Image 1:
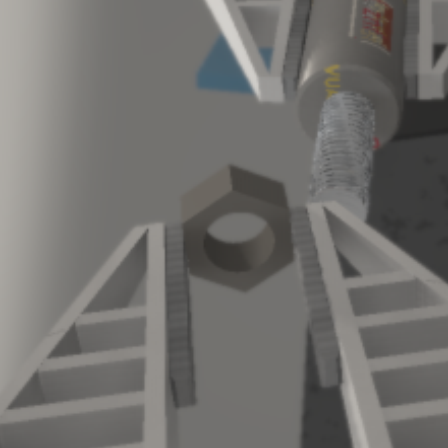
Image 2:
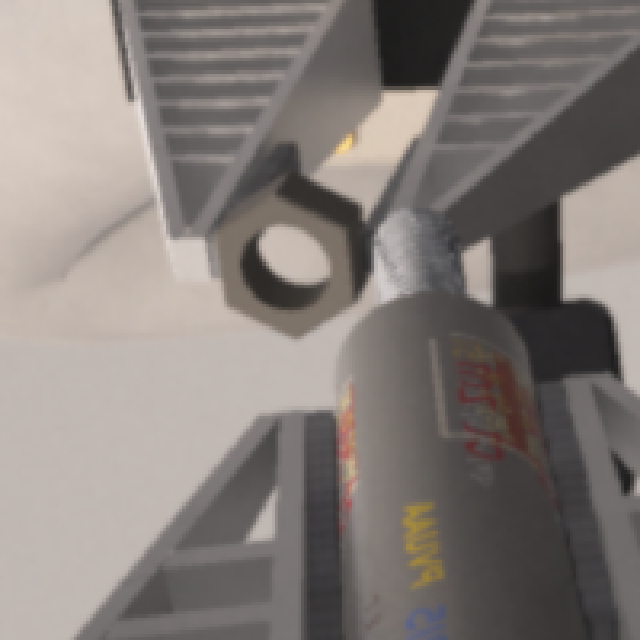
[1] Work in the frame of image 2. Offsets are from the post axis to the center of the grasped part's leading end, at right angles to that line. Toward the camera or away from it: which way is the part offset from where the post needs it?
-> Away
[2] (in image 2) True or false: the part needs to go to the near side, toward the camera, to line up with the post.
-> True
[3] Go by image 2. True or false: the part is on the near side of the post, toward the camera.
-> False
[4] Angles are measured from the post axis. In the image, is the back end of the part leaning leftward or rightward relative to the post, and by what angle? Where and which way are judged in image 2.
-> Rightward, 12.7°
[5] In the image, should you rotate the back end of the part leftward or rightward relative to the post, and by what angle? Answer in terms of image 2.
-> Leftward, 12.7°
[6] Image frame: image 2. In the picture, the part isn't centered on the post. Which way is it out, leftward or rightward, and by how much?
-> Leftward, 12.2 mm
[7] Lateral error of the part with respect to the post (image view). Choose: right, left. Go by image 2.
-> Left
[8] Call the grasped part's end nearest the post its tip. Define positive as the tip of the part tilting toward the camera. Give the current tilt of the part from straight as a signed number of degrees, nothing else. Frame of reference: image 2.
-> 5.3
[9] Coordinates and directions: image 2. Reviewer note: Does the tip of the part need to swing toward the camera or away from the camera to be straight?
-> The tip needs to swing 5.3° away from the camera.
